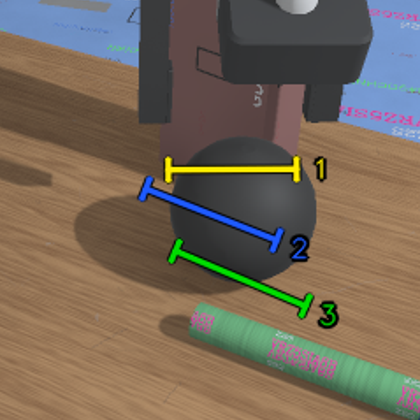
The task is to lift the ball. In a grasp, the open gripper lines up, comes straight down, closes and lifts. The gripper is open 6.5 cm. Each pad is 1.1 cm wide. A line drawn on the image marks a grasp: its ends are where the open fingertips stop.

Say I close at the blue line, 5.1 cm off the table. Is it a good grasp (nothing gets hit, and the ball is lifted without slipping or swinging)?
No.
